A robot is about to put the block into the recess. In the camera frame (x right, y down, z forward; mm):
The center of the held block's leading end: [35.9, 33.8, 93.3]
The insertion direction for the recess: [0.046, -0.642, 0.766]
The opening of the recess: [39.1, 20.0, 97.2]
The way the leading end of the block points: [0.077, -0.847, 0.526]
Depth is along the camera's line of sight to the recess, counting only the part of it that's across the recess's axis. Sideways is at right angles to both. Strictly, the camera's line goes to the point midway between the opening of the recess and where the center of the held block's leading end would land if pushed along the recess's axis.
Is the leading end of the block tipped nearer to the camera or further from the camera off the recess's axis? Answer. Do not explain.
Nearer

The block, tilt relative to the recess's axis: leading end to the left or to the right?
Right

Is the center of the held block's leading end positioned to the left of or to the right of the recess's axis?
Left

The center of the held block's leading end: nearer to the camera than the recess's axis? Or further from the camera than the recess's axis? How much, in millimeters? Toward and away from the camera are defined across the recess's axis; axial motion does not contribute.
Further, 6 mm
